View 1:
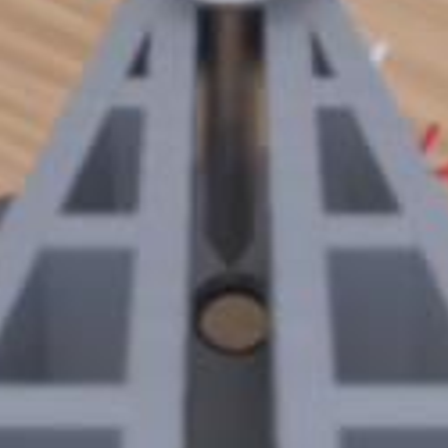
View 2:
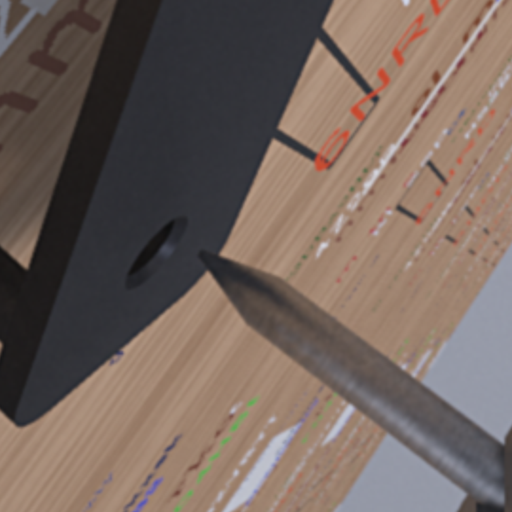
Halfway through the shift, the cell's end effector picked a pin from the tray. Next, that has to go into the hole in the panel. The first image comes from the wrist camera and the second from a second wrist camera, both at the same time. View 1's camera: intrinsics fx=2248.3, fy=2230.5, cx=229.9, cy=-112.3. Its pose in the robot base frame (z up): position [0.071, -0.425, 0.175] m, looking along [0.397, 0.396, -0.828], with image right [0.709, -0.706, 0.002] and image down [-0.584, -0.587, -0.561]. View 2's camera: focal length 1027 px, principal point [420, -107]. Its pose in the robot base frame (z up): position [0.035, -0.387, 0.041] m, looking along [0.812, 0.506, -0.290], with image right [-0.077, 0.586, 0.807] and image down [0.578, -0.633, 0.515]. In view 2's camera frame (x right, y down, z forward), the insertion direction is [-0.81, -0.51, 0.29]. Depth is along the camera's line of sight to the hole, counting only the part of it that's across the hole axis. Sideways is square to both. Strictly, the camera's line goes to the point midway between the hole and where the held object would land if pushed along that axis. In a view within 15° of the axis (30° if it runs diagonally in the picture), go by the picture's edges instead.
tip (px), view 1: [230, 265]
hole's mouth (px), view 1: [234, 312]
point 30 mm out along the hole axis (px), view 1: [236, 129]
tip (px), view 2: [200, 252]
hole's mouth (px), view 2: [157, 252]
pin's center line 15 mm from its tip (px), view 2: [348, 365]
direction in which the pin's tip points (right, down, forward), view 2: [-0.83, -0.51, 0.23]
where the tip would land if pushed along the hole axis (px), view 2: [180, 236]
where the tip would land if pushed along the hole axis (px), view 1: [230, 277]

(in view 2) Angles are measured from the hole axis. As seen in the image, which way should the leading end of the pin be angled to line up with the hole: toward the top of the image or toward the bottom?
top

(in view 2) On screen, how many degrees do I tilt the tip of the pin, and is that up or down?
2.3°, up

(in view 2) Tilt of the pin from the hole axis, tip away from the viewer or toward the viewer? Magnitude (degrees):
2.8 degrees toward

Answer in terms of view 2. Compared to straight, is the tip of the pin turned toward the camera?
Yes

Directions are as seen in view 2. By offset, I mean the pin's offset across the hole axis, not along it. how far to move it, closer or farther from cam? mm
closer, 2.1 mm

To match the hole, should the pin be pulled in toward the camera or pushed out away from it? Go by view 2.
Pulled in

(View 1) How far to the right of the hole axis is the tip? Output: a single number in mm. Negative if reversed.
-0.3
